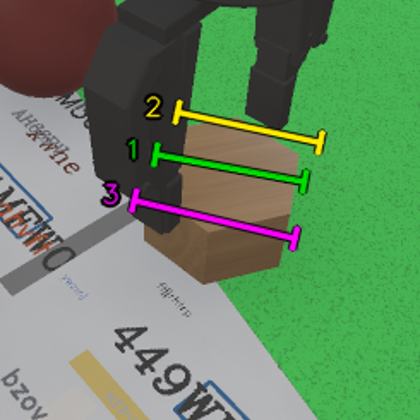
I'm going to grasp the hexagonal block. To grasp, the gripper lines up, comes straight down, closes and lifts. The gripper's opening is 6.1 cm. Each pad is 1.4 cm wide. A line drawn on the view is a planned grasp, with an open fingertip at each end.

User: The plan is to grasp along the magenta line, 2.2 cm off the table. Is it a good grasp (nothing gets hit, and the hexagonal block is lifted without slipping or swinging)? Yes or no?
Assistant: Yes
